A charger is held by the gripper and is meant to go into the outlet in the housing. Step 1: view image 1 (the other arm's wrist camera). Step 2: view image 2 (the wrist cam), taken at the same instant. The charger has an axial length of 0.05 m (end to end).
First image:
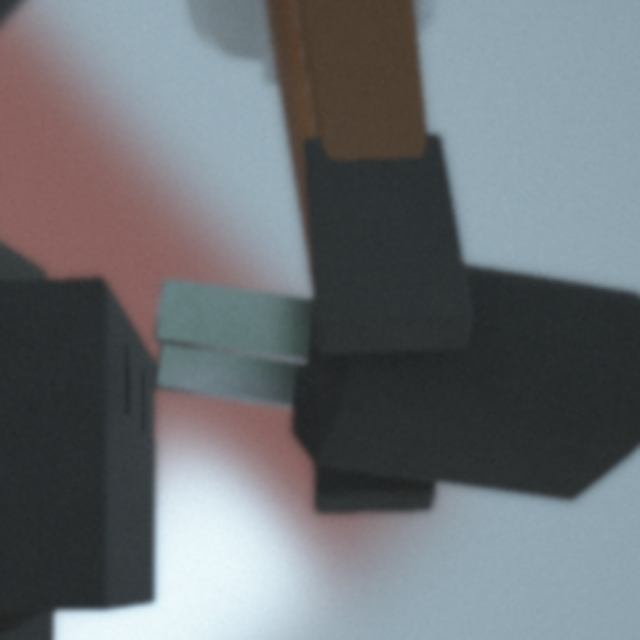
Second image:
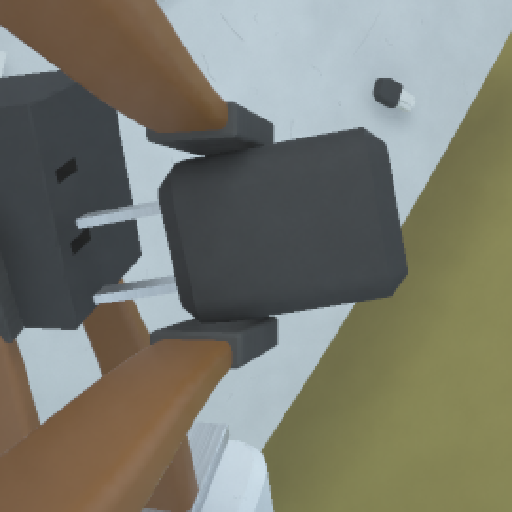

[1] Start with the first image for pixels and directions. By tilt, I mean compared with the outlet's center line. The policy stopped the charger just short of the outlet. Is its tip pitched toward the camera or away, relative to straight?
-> Its tip is pitched toward the camera.
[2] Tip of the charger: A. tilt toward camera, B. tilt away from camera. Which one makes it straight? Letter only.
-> B
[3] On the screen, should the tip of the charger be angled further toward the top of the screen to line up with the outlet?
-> No
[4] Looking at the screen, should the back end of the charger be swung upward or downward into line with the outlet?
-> upward
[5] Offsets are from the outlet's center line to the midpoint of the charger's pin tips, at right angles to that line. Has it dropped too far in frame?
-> No
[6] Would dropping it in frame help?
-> Yes
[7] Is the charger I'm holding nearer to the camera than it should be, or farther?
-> It's nearer than it should be.
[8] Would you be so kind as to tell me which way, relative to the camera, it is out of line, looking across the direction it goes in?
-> Toward the camera
